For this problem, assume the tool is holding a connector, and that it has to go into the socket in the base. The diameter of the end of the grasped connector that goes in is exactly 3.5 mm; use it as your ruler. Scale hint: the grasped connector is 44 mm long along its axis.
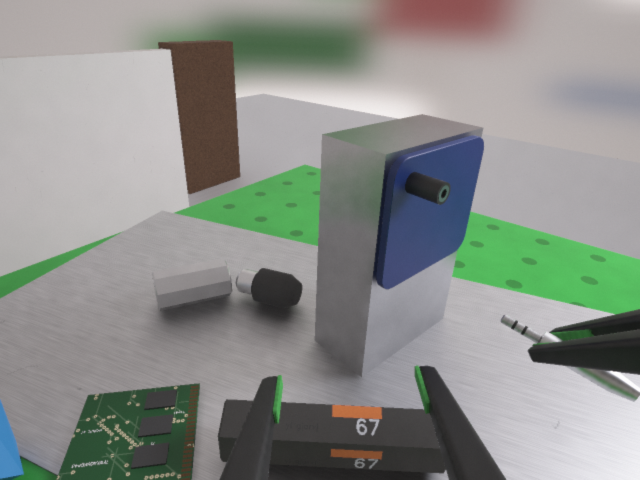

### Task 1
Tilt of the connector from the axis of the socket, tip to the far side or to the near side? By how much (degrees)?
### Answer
11° to the near side
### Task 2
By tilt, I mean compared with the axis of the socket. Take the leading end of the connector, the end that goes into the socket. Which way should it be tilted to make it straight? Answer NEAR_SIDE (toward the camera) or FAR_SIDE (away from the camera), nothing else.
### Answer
FAR_SIDE
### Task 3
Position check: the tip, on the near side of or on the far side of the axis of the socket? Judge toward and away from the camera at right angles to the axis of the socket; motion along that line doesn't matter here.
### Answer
Far side
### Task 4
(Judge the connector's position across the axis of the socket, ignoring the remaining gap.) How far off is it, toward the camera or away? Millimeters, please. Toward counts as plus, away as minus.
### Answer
-12 mm
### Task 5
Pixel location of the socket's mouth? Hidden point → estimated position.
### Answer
(443, 193)
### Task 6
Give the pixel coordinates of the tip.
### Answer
(502, 317)
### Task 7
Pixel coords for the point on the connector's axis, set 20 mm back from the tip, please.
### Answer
(558, 350)
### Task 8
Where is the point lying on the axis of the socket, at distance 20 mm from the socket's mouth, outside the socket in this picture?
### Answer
(492, 210)
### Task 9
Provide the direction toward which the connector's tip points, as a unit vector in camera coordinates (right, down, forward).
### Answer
[-0.75, -0.46, 0.47]
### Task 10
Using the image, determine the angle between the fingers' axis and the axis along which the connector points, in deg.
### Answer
50
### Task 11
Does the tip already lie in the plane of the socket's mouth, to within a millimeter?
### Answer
No
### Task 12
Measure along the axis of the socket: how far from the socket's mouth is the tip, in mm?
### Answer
35 mm
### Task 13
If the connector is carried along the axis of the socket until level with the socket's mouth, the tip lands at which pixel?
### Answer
(421, 276)
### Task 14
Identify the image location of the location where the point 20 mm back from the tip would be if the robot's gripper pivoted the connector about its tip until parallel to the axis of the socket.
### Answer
(559, 347)
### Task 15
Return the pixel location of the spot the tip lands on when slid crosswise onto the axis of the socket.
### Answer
(535, 225)
